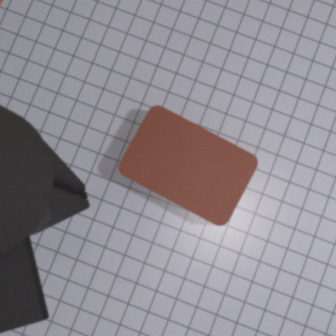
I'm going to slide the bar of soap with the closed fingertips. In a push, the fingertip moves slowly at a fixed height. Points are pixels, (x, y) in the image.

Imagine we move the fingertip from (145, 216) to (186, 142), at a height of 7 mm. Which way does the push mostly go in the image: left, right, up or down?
up

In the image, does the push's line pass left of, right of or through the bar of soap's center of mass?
Left of it

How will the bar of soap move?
It slides, and turns clockwise by about 50° (seen from above).
